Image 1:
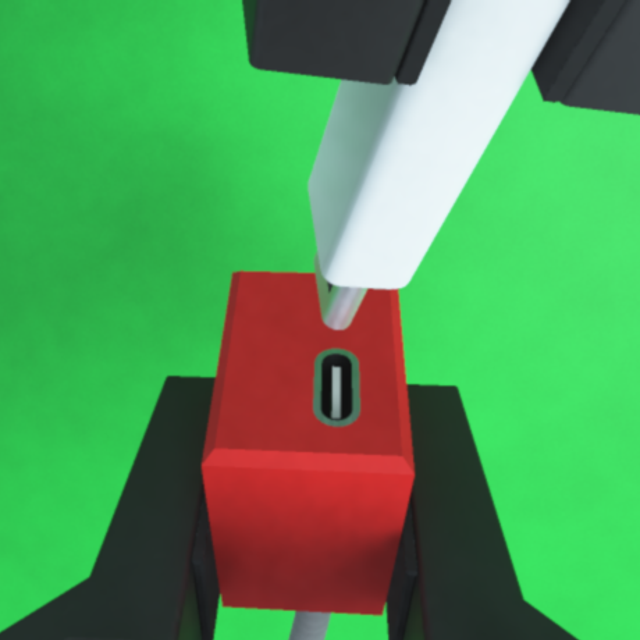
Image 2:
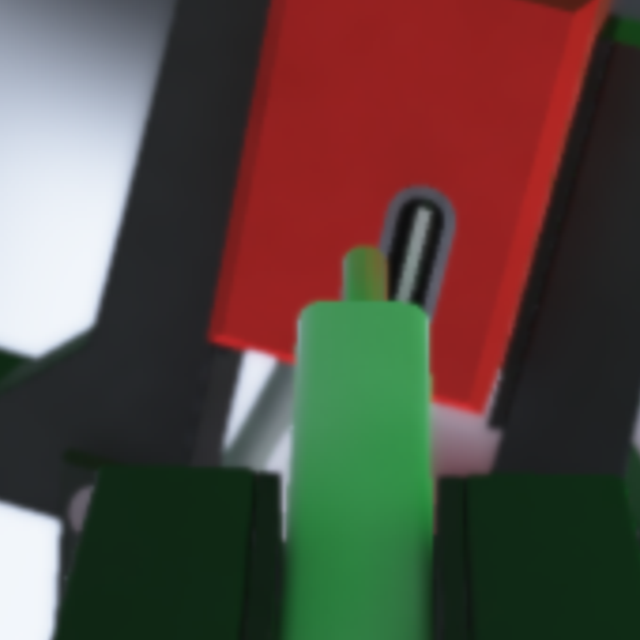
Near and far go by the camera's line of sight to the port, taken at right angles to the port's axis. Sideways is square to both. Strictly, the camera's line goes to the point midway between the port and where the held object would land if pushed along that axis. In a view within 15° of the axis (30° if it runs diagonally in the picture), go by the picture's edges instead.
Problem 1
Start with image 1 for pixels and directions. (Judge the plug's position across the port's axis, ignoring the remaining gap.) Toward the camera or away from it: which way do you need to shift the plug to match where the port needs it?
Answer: Toward

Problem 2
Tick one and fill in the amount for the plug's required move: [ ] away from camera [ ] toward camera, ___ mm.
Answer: Toward camera, 1.0 mm

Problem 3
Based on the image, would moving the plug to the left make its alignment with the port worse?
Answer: Yes

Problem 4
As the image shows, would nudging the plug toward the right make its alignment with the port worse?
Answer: No

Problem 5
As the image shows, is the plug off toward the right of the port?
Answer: No

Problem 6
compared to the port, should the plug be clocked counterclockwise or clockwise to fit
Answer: clockwise

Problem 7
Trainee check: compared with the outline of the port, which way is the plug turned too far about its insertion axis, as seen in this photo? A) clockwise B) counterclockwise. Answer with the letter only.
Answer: B

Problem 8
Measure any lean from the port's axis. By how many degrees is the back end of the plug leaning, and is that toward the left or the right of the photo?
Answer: 13°, toward the right.

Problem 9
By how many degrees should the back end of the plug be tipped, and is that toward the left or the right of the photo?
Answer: 13°, toward the left.

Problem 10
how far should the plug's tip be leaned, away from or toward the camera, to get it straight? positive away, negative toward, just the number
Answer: -11°
